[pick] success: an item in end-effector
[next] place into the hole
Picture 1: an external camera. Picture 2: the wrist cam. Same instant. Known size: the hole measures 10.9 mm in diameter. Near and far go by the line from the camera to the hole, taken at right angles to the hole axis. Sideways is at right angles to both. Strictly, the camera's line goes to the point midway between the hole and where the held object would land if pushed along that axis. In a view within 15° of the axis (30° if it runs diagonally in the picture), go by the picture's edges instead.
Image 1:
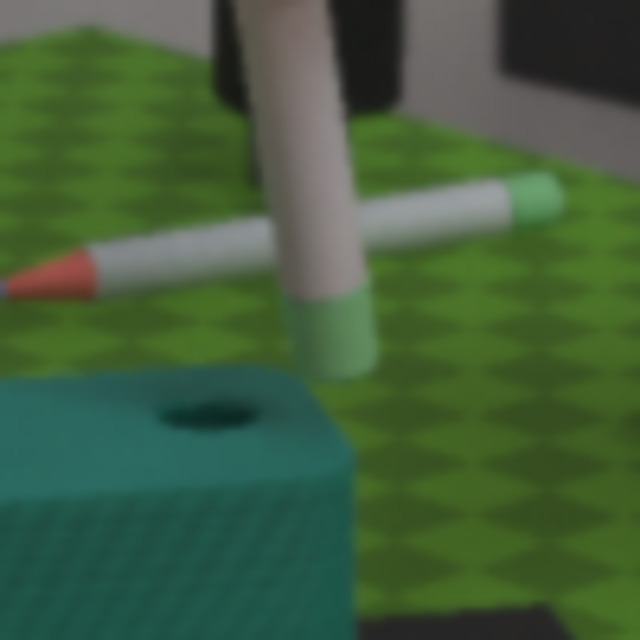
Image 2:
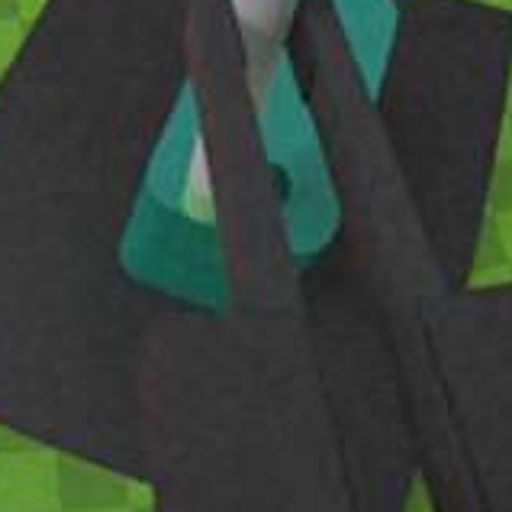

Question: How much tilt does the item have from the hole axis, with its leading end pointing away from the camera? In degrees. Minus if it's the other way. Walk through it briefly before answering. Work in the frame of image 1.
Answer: If it were straight, the item would be seen about 71° from end-on
It's seen about 64° from end-on
Its top leans 71 - 64 = 7° toward the camera, so its leading end points away from the camera
Answer: 7
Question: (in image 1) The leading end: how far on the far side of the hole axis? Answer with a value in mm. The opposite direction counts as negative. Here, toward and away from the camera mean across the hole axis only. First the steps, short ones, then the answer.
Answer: Image 1: leading end at (337, 369), hole at (208, 412)
Image 2: leading end at (206, 204), hole at (266, 183)
Let g be the gap along the axis, d the offset away from image 1's camera, and s the offset to the right in image 1
s ≈ 14.2 mm
In image 1 it looks 4.7 mm out along the axis: 0.94 g + 0.33 d = 4.7
In image 2 it looks -7.6 mm across the axis (right is positive): 1.0 d - 0.06 s = -7.6
Solving: g = 7.4 mm, d = -6.7 mm
Answer: -6.7
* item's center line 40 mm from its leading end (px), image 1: (285, 32)
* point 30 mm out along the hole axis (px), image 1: (208, 152)
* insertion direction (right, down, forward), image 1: [-0.02, 0.95, 0.31]
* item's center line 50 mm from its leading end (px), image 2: (254, 36)
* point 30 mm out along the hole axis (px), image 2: (304, 120)
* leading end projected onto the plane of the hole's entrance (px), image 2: (199, 217)
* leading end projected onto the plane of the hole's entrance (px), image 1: (336, 433)
